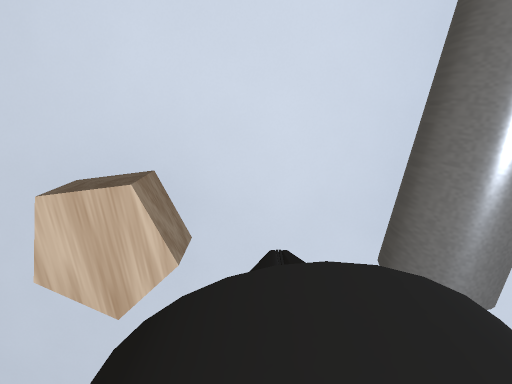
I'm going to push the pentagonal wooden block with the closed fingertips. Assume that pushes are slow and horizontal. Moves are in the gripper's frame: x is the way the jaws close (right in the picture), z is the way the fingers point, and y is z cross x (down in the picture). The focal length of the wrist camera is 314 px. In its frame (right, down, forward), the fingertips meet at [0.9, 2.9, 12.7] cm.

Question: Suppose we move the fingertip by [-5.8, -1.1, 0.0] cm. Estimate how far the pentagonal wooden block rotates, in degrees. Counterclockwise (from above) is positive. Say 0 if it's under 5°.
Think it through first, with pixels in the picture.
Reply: The push goes from [278, 263] to [132, 238].
In the picture, it goes mostly left.
The center of mass is at [115, 238].
The push's line passes through the center of mass.
Pushing left, through the center of mass, slides it with almost no turn.
Answer: 0

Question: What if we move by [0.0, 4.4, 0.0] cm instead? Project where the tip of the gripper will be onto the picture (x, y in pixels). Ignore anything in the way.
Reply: [275, 354]

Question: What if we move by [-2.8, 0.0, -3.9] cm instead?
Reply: [189, 327]
